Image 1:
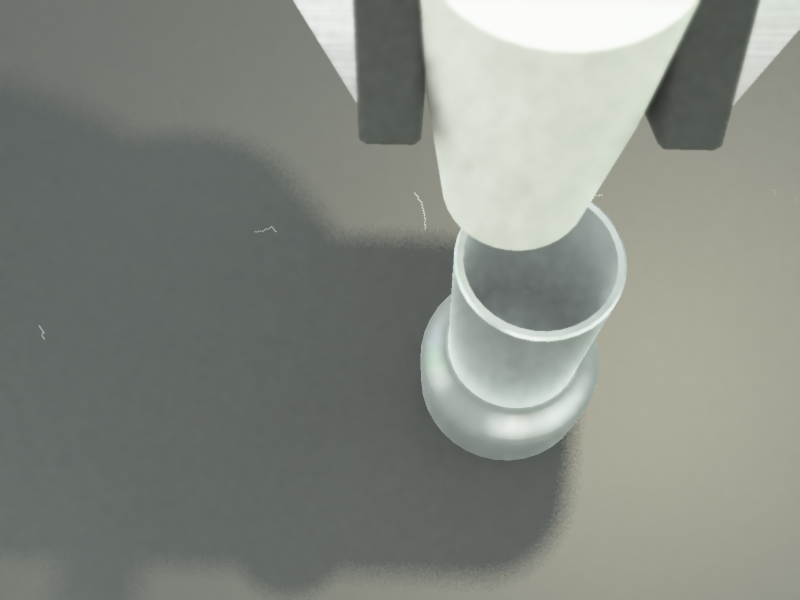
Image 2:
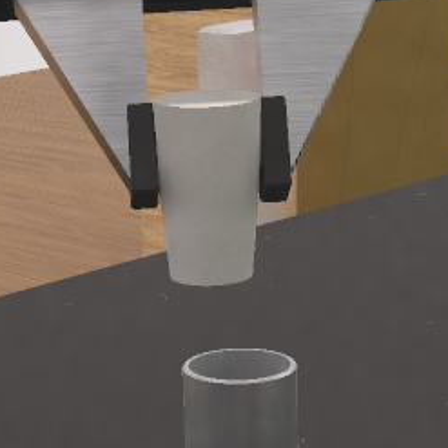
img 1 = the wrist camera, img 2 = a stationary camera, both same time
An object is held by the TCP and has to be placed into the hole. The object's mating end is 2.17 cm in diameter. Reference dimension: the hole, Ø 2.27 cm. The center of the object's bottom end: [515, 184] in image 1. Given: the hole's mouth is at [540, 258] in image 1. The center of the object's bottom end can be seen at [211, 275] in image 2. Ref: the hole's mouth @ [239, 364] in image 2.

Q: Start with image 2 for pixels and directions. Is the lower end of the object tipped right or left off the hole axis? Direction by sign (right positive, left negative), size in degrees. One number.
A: 0.0
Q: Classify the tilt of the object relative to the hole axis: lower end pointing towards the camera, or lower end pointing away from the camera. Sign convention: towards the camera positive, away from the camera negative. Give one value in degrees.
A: 0.0
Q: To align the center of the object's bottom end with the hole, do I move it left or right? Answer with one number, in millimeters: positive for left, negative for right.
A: -5.8
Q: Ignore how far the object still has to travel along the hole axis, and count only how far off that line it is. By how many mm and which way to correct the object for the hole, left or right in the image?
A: 5.8 mm right
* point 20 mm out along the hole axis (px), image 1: [561, 191]
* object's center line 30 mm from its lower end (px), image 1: [548, 14]
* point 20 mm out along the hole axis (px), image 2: [237, 278]
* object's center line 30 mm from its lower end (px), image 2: [207, 141]
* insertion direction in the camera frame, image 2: [0.06, 0.95, 0.30]
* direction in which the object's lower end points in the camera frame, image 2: [0.06, 0.95, 0.30]
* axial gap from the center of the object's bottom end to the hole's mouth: 20.9 mm
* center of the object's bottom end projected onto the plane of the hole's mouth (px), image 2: [213, 365]
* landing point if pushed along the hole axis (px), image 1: [501, 254]
